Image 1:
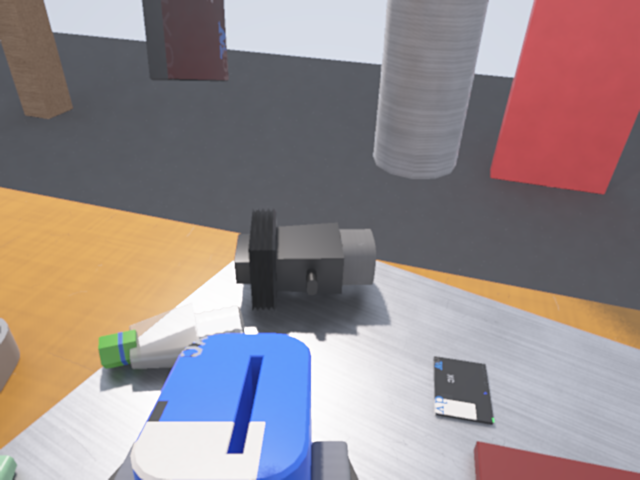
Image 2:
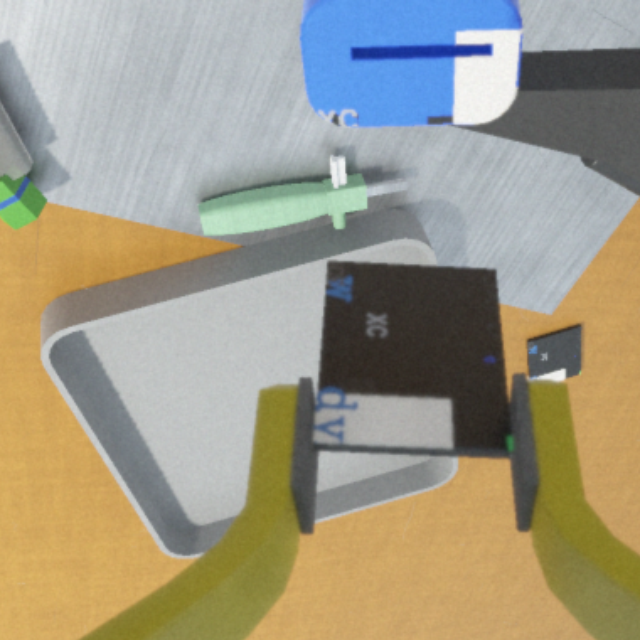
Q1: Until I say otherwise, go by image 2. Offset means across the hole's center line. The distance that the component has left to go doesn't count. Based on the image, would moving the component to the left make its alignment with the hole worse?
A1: Yes
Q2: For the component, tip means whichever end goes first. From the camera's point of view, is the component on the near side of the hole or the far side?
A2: The far side.
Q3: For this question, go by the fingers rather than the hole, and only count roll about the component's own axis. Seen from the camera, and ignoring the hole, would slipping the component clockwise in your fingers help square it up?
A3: No
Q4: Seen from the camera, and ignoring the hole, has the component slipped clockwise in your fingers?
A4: Yes
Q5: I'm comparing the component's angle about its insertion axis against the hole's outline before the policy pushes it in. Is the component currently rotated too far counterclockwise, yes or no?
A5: No.
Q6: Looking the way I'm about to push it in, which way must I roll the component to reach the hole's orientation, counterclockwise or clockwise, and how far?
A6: Counterclockwise, 5.3°.
